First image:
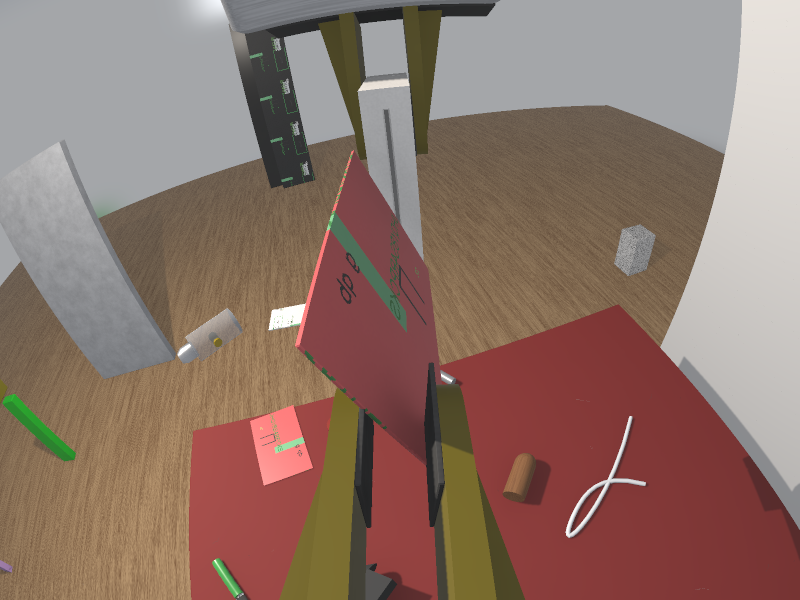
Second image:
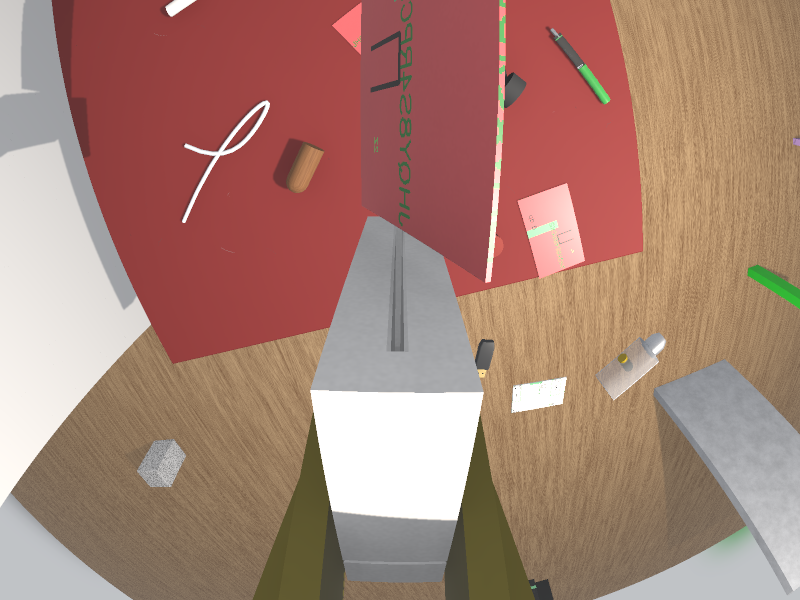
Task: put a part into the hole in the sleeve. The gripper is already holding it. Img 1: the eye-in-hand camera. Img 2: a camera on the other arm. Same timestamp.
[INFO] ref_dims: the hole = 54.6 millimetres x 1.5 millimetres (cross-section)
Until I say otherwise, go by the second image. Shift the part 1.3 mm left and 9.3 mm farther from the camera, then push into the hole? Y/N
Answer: No. That move goes the wrong way. Turn the part 23° clockwise, as seen from its back end. Shift the part 1.3 mm left and 9.3 mm closer to the camera. Then push it straight in.
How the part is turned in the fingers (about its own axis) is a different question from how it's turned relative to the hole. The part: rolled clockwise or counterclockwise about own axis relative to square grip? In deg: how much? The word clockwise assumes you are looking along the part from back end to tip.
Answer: 28° counterclockwise
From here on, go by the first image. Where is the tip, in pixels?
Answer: x=393, y=214
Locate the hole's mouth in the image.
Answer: x=394, y=186
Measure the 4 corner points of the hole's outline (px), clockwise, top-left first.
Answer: x=384, y=113, x=388, y=112, x=403, y=250, x=399, y=250
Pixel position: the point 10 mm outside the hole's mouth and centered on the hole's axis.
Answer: x=394, y=198
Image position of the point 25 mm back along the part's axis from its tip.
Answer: x=393, y=252
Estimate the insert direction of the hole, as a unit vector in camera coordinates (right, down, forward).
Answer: [-0.01, -0.64, 0.77]
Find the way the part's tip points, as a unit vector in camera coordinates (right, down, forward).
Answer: [-0.01, -0.64, 0.77]
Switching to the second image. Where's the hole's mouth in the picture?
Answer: x=398, y=262
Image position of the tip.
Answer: x=406, y=232
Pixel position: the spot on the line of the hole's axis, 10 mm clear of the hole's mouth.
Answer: x=399, y=205
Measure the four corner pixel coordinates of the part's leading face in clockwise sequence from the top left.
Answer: x=363, y=207, x=366, y=206, x=484, y=279, x=479, y=280
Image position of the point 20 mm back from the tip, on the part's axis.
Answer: x=408, y=127
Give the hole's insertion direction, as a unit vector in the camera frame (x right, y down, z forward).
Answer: [-0.01, 0.90, 0.44]
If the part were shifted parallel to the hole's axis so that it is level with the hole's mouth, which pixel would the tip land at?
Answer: x=406, y=246
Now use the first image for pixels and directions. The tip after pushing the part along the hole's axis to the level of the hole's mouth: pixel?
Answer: x=393, y=210
